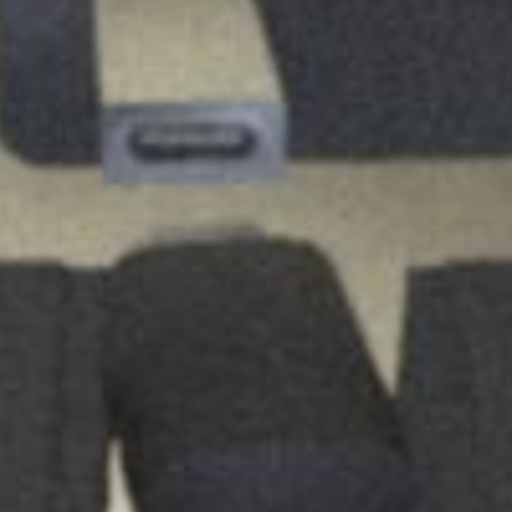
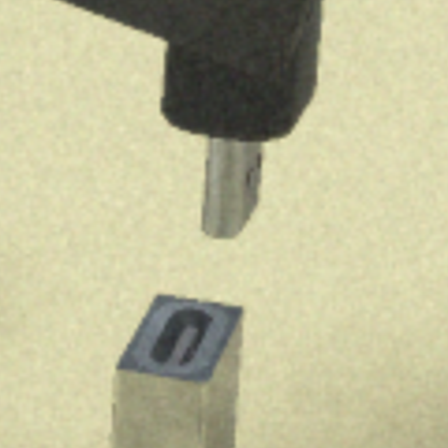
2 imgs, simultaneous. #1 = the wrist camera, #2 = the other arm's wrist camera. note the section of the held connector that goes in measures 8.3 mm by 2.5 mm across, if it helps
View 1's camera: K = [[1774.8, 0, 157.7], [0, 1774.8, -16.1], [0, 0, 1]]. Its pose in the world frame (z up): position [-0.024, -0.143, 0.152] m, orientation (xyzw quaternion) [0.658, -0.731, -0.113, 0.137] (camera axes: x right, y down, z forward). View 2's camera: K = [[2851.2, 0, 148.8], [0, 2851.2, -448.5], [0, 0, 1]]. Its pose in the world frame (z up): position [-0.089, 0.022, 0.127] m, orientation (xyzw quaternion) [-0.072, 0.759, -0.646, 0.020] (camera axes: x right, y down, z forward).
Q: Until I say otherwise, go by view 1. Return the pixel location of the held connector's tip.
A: [199, 241]

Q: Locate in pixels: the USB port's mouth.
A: [193, 143]

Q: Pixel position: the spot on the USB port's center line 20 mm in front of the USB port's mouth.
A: [219, 303]

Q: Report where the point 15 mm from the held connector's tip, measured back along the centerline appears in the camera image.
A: [239, 377]

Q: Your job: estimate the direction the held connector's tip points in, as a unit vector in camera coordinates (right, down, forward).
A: [-0.12, -0.34, 0.93]

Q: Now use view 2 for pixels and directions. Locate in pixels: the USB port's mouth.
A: [181, 337]

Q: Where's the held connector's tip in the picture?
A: [229, 219]

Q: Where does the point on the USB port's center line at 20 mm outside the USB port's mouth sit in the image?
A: [202, 32]

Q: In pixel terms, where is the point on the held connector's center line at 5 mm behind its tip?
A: [236, 140]

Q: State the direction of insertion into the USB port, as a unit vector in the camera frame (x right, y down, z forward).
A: [-0.06, 0.98, 0.16]

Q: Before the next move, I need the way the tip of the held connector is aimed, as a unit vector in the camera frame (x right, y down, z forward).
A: [-0.08, 0.99, 0.10]

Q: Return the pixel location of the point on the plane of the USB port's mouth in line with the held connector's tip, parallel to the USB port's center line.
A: [220, 345]

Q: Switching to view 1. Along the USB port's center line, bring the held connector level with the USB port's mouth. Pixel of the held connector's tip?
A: [189, 179]

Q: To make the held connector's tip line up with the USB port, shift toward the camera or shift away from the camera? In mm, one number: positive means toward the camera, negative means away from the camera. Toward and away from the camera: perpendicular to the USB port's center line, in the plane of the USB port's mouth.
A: 3

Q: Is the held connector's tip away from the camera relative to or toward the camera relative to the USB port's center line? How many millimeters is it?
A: 3 mm away

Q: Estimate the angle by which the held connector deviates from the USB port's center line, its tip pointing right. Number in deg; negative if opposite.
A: -4

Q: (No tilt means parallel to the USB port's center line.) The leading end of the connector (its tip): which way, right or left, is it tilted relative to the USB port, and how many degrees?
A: Left, 4°

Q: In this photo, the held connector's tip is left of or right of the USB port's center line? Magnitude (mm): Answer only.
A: 1 mm left

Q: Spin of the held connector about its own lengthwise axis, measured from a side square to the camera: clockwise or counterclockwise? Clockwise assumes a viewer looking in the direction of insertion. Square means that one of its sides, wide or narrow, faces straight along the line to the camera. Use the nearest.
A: Clockwise

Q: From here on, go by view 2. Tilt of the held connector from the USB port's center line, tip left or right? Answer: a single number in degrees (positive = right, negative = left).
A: -1

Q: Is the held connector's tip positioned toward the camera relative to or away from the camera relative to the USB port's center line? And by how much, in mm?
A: 1 mm toward

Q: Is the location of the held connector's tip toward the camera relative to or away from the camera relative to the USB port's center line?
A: Toward

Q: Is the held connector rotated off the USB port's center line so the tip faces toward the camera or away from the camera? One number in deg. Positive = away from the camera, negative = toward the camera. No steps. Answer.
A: -4

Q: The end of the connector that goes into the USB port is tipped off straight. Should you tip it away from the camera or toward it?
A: away
